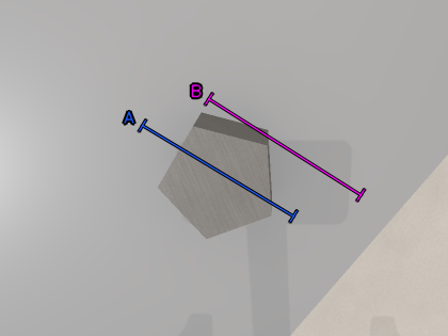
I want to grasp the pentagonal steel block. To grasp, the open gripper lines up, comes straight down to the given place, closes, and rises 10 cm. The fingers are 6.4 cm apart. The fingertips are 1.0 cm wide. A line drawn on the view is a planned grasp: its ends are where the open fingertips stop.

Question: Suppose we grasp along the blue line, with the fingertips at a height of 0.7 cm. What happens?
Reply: It's held firmly, and lifts cleanly.
